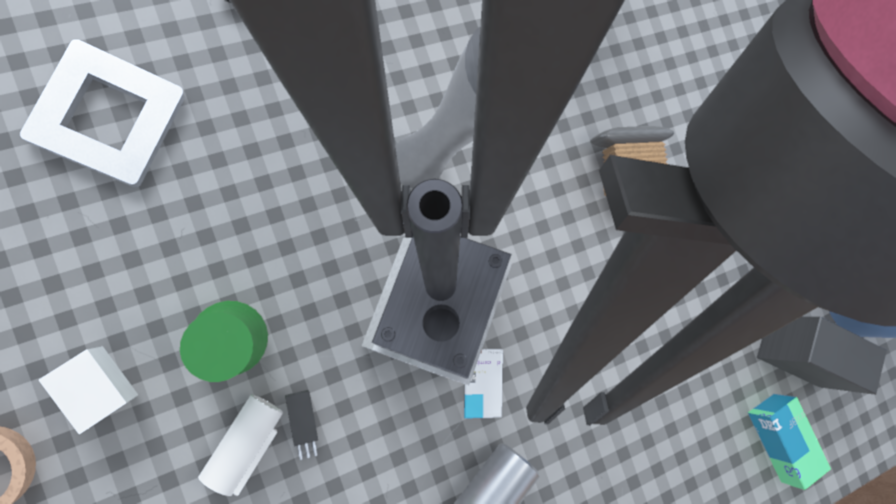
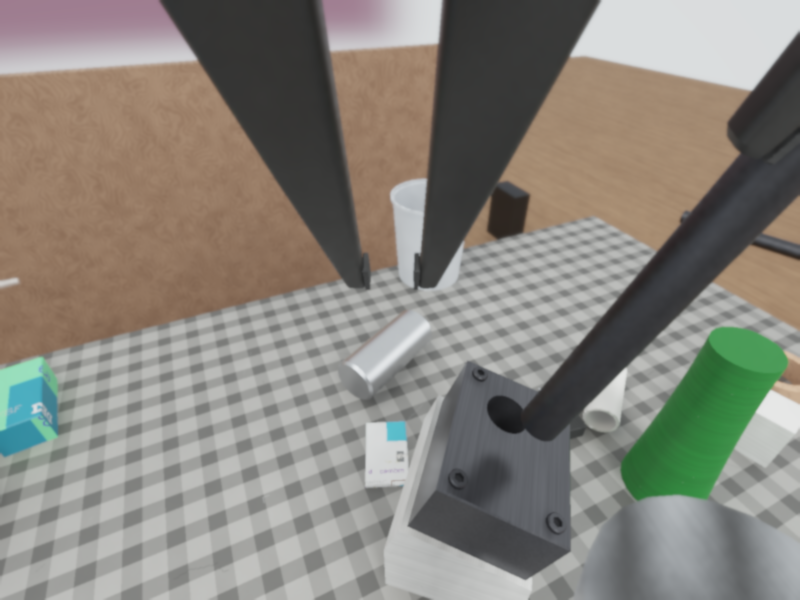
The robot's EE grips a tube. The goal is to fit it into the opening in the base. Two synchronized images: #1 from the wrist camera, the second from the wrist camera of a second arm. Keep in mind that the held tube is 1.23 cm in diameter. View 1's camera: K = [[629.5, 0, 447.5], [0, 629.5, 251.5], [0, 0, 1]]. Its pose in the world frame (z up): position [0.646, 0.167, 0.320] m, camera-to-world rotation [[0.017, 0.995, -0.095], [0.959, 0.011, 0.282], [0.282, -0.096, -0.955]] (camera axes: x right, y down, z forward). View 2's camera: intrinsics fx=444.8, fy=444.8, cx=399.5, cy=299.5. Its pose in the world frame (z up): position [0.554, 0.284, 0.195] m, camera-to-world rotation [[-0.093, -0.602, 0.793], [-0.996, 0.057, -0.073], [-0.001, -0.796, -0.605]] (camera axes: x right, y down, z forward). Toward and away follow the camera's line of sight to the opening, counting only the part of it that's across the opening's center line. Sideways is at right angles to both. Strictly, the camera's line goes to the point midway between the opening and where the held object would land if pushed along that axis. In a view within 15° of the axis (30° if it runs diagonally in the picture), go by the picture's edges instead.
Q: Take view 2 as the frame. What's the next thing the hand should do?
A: Shift the tube 9 mm left and 9 mm away from the camera. Then slide it straight in.
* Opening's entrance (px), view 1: x=441, y=322
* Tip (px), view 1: x=440, y=285
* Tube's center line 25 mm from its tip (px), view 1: x=439, y=274
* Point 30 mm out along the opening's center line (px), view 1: x=440, y=315
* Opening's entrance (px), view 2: x=507, y=414
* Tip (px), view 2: x=539, y=423
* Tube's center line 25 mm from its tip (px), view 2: x=584, y=374
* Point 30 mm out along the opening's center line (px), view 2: x=550, y=361
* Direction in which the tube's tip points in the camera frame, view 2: [-0.29, 0.71, 0.65]
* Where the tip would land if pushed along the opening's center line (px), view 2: x=516, y=448
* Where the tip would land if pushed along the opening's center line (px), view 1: x=441, y=291
